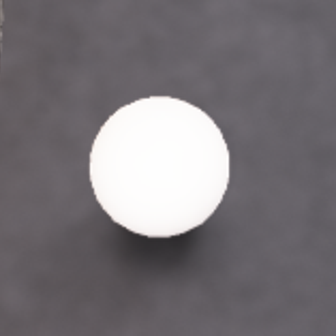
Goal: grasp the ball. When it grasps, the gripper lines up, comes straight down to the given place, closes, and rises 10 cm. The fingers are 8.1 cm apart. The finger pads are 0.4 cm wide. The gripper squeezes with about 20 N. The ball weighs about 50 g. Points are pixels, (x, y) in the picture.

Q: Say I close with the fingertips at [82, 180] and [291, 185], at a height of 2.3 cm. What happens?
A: It's held firmly, and lifts cleanly.
